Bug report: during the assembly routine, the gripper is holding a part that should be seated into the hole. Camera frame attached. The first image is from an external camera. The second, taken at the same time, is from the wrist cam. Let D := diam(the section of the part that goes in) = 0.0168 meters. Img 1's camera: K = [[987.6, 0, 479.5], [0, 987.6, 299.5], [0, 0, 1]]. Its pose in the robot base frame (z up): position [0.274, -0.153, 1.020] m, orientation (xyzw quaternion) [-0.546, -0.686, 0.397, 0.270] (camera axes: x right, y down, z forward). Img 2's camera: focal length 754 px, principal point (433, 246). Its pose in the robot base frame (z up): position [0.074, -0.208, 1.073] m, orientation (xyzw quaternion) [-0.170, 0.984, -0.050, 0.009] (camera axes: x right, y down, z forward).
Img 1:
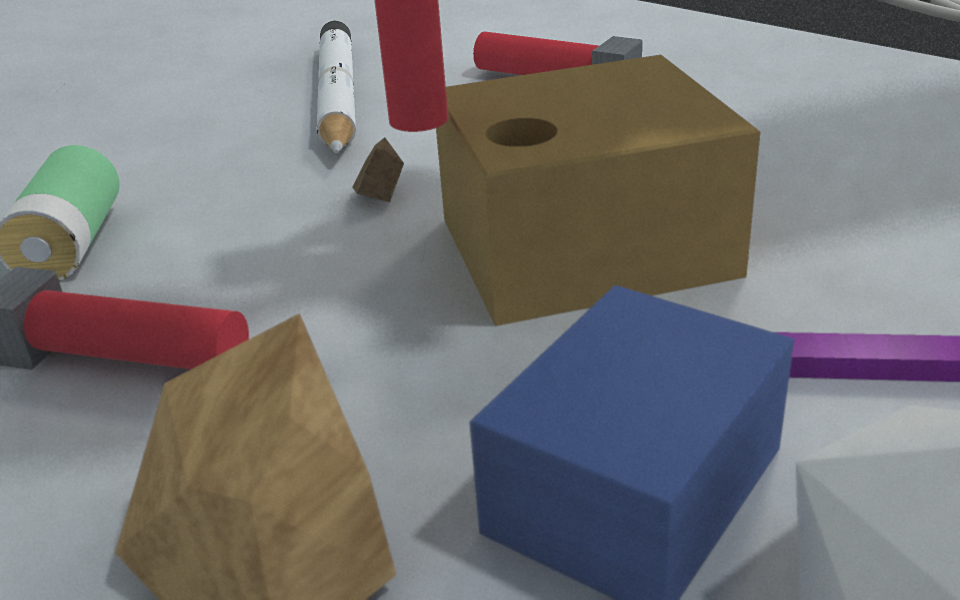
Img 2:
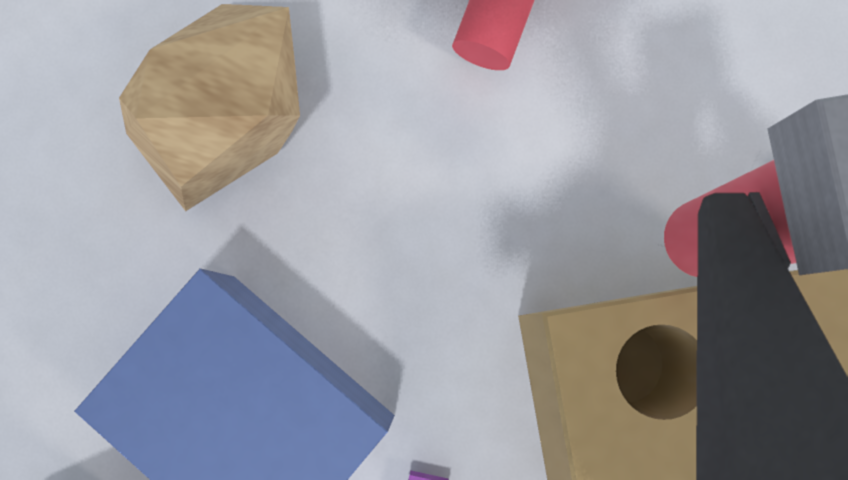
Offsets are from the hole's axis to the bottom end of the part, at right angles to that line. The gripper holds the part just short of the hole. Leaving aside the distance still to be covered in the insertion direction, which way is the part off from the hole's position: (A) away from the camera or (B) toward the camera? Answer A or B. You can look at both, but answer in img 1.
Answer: A

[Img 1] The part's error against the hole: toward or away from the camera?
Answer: Away

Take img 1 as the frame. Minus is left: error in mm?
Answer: -28 mm

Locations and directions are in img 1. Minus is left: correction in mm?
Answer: 28 mm

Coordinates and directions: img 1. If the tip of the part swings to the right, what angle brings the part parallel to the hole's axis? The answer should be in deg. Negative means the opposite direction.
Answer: 0
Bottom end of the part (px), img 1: (418, 119)
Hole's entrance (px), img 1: (521, 131)
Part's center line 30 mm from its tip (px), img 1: (407, 14)
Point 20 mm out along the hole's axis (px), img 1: (518, 62)
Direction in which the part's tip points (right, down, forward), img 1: [0.06, 0.83, 0.55]
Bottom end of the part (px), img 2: (703, 238)
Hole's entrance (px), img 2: (662, 371)
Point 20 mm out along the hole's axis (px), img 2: (695, 378)
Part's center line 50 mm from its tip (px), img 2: (821, 200)
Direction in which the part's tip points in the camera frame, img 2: [0.01, 0.10, 0.99]
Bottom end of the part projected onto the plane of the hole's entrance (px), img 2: (698, 239)
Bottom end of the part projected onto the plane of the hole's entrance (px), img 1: (419, 129)
